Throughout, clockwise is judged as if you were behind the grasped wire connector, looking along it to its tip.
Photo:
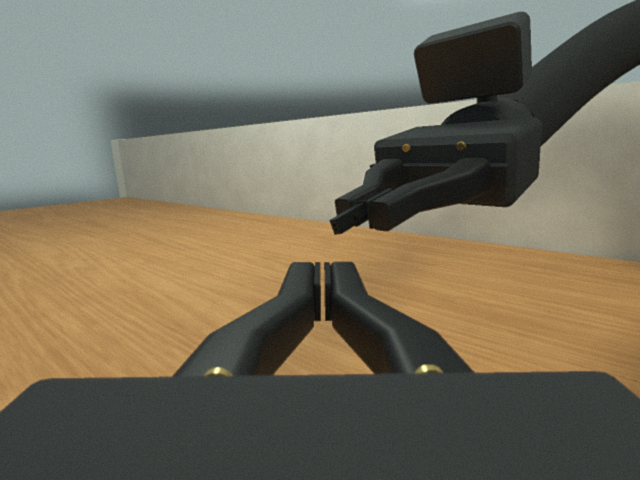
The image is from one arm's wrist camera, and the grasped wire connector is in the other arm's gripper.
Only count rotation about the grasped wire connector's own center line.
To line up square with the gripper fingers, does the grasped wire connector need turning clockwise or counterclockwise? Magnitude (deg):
counterclockwise, 14°
